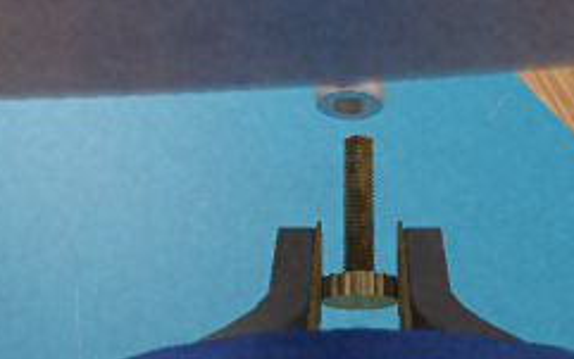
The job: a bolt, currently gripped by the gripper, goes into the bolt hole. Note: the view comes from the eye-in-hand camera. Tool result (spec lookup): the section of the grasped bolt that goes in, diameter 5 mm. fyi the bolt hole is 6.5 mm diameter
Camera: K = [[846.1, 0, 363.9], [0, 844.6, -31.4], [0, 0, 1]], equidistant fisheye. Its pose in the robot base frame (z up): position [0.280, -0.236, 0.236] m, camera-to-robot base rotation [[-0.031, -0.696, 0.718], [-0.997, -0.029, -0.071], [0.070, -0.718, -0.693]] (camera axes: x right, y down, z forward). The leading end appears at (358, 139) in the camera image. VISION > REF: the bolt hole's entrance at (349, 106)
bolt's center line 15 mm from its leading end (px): (359, 228)
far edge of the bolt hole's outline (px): (349, 114)
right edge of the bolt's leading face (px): (373, 139)
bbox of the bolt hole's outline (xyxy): [330, 97, 368, 114]
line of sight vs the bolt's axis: 66.8°
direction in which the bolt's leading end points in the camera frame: [-0.01, -0.82, 0.57]
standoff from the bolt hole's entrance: 9 mm
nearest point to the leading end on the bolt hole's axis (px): (348, 152)
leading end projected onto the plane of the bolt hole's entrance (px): (359, 92)
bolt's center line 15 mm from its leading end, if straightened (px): (356, 227)

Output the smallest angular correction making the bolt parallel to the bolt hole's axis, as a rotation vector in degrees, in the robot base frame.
[0, 2, -2]

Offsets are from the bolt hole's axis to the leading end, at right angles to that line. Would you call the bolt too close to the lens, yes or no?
Yes

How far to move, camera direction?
5 mm away from the camera.

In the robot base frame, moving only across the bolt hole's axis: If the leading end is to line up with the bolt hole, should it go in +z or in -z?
-z

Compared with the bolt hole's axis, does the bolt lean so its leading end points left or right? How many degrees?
1.5° left

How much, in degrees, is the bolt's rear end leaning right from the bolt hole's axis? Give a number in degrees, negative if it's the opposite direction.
+1.5

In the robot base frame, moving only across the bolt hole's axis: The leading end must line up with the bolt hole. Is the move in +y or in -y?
+y

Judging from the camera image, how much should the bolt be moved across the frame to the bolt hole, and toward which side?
2 mm toward the left

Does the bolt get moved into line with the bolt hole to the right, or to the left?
left

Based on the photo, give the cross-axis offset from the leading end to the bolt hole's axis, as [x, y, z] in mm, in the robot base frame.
[0.9, 1.4, -5.1]
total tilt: 2.4°
